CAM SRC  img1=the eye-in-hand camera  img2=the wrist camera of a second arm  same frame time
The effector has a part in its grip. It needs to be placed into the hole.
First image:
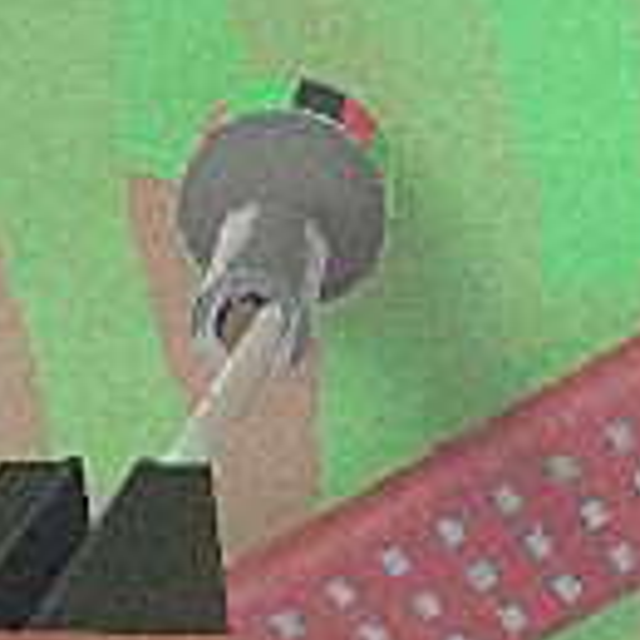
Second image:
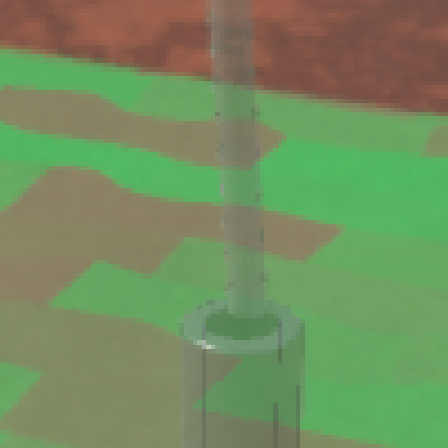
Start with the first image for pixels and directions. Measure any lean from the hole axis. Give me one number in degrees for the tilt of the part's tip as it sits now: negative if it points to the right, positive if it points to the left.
-7°
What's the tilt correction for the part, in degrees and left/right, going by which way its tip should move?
7° left
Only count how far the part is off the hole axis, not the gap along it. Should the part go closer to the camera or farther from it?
Farther
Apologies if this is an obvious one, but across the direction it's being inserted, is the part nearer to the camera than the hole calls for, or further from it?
nearer
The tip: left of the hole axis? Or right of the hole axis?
right
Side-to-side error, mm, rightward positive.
2.9 mm
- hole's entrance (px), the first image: (251, 327)
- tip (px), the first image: (276, 322)
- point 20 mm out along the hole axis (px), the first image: (233, 389)
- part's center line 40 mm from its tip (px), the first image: (195, 458)
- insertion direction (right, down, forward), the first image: [-0.12, -0.41, 0.90]
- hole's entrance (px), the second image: (241, 322)
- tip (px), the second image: (247, 307)
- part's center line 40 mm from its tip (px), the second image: (230, 13)
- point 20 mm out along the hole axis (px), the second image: (242, 172)
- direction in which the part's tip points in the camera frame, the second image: [0.05, 0.83, 0.55]
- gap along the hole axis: 0.4 mm
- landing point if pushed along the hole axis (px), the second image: (247, 311)
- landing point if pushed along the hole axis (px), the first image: (277, 321)
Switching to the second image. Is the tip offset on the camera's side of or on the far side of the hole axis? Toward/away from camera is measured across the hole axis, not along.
far side
